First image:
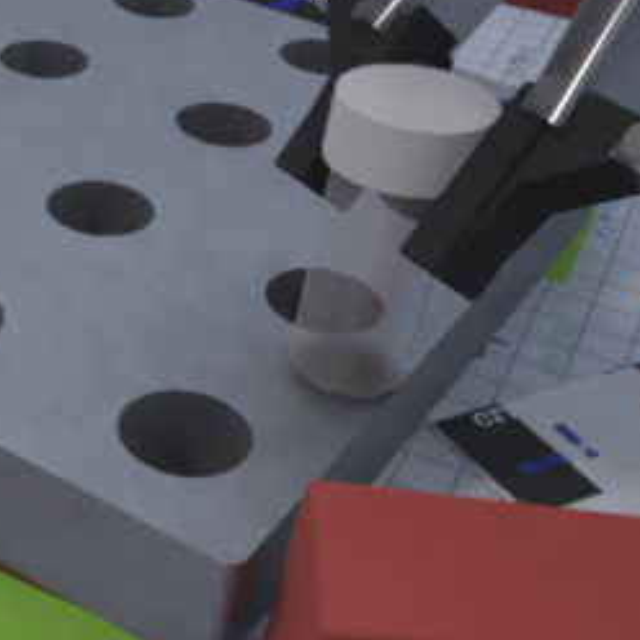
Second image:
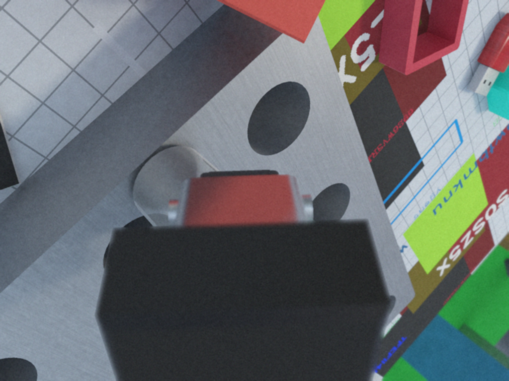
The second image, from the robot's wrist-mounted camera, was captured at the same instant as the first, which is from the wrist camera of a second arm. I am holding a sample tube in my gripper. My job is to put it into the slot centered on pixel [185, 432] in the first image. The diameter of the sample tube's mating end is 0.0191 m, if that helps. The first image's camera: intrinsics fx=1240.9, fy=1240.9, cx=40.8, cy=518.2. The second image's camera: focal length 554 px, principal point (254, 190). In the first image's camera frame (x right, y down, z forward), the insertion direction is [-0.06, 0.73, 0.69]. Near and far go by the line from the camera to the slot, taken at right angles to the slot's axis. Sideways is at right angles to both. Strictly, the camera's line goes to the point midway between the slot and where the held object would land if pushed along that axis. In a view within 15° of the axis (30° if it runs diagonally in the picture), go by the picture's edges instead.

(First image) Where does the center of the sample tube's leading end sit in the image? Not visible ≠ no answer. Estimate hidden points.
(346, 365)
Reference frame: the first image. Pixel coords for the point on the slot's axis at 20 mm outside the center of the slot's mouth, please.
(205, 322)
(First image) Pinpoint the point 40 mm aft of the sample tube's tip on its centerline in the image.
(407, 136)
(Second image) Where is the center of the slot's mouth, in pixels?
(279, 119)
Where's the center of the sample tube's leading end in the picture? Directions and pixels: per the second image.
(167, 180)
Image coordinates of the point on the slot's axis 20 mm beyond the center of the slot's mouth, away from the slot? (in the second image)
(333, 155)
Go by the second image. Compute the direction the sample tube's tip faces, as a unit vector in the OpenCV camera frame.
[-0.61, -0.52, 0.60]
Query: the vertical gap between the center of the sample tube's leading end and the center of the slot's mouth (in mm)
0.3 mm
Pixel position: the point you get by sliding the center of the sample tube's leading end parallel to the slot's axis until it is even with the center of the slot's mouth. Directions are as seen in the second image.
(167, 179)
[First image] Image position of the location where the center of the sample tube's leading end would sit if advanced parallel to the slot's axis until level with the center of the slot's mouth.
(346, 367)
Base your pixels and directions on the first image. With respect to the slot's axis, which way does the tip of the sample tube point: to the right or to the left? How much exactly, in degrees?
Right, 1°
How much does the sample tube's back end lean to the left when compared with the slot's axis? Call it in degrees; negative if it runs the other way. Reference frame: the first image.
+1
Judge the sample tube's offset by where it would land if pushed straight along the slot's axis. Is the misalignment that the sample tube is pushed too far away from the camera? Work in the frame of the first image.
Yes
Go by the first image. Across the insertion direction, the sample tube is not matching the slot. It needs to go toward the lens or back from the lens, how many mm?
Toward the lens, 25.7 mm.
